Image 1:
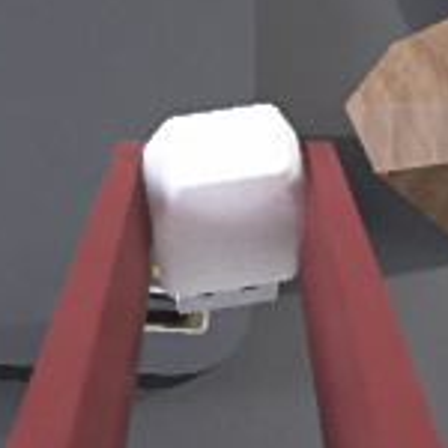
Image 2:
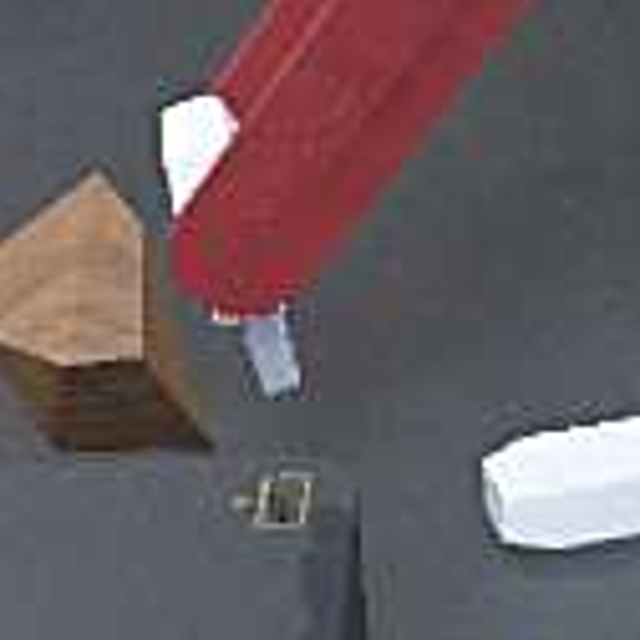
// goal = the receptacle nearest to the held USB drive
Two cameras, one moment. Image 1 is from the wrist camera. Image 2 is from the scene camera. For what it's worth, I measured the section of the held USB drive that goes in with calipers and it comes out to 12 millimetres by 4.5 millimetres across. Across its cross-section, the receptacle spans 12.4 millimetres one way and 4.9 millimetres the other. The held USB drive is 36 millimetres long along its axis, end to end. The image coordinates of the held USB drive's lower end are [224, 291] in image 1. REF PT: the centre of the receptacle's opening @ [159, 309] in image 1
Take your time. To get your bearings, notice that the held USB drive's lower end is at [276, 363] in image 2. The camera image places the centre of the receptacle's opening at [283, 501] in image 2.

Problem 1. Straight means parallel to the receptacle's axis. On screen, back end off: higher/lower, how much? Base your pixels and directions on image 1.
Higher, 11.2°

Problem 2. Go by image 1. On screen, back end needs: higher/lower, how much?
Lower, 11.2°

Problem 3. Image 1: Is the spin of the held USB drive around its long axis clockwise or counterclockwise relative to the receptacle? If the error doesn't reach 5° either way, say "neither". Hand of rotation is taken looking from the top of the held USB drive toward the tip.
counterclockwise

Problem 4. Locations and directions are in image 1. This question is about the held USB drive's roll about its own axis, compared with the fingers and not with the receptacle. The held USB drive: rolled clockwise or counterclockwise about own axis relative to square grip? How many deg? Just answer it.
counterclockwise, 9.9°

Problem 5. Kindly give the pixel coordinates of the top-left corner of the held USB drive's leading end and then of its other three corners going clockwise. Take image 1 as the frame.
[173, 282], [269, 266], [276, 299], [179, 315]

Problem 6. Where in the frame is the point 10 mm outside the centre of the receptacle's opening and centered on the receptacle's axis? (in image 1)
[169, 296]

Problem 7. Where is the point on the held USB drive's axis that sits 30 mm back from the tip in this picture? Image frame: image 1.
[224, 174]

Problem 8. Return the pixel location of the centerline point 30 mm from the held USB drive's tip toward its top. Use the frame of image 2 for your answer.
[208, 165]

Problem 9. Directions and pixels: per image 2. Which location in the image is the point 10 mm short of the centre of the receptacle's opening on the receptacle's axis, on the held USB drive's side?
[277, 427]

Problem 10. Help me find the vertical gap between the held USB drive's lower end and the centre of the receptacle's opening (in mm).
15.5 mm

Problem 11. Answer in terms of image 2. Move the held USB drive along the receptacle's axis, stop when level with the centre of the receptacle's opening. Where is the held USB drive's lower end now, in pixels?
[286, 478]

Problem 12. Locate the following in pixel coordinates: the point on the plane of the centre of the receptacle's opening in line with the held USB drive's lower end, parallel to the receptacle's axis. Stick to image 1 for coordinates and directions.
[203, 312]

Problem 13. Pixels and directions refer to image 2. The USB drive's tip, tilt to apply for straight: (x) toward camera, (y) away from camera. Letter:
x

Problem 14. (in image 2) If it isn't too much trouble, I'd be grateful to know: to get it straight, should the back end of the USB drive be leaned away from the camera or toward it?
Away

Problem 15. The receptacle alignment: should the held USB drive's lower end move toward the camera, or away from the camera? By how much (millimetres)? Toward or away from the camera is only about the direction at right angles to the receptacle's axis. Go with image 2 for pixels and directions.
toward, 6.1 mm

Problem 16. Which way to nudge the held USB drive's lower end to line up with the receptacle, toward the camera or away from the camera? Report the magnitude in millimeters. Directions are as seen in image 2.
toward, 6.1 mm

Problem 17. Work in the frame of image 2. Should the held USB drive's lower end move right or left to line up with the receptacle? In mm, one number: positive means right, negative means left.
-0.6

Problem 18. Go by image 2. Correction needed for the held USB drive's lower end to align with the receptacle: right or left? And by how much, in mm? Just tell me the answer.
left, 0.6 mm
